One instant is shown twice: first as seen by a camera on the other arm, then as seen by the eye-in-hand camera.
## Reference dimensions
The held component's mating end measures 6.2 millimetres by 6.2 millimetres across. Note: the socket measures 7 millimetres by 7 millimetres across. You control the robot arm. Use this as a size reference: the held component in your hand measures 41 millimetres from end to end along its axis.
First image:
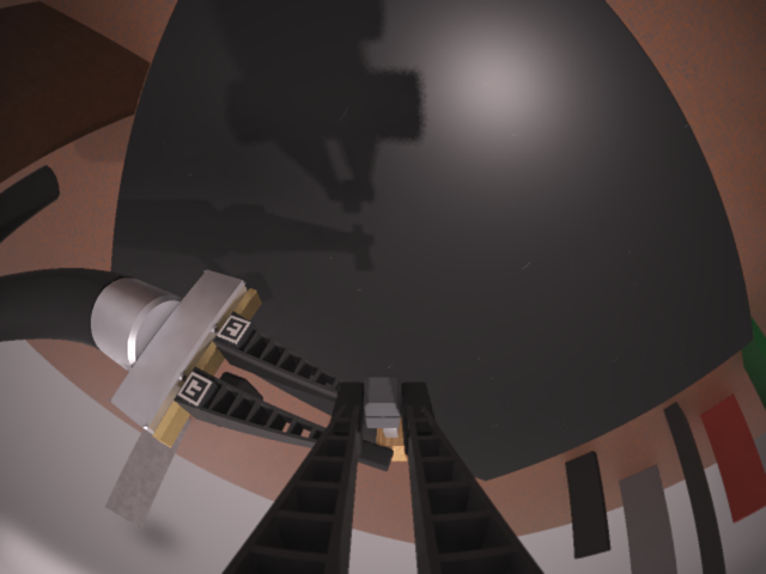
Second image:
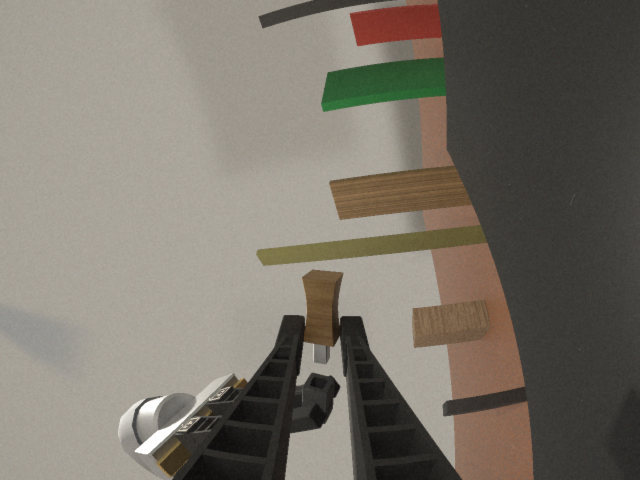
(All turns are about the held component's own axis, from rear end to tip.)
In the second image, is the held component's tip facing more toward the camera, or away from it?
Away
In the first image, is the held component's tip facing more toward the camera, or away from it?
Toward
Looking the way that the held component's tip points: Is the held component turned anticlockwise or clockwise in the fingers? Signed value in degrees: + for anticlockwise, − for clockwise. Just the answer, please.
-17
